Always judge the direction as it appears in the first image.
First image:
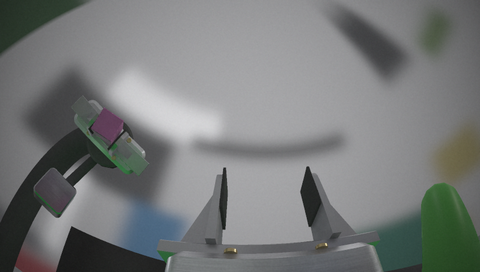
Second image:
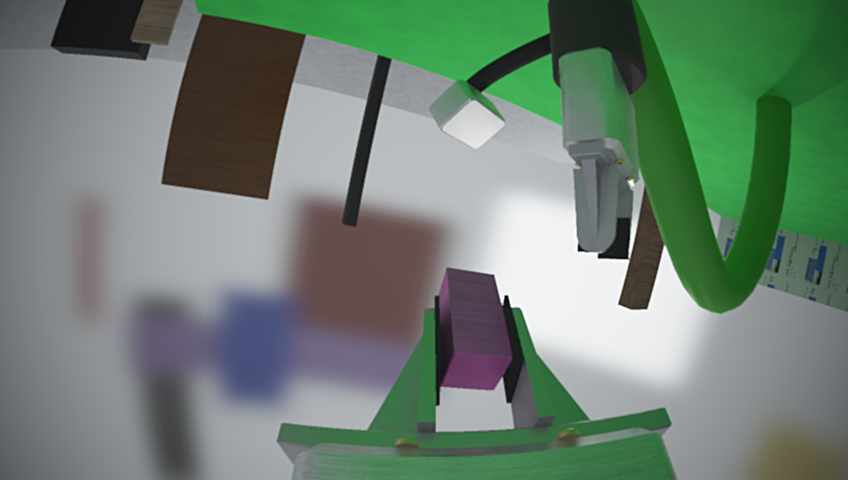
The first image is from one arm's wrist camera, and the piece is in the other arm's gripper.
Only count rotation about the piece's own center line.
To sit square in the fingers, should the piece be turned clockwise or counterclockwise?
clockwise
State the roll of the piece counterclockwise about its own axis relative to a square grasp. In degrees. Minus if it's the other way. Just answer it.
12
